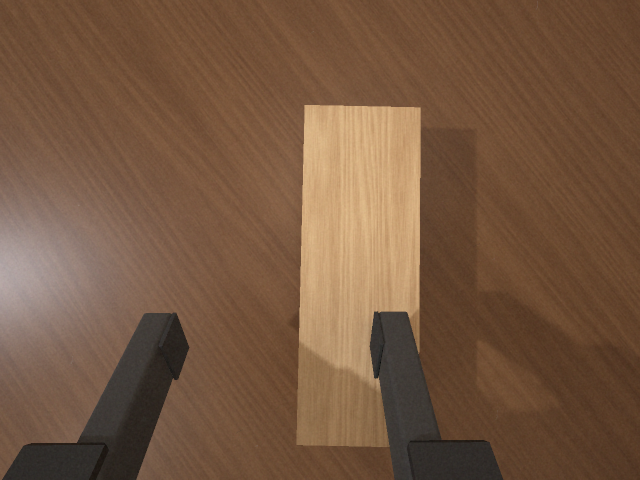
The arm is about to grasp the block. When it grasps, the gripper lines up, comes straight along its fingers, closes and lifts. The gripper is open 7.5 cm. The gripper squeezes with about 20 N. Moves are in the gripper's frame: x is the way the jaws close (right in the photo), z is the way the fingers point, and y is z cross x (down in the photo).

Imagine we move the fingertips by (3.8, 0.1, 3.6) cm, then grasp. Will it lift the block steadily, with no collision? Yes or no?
Yes

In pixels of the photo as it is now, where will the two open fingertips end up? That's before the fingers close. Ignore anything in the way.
(284, 271) and (440, 270)

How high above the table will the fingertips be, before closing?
2.4 cm
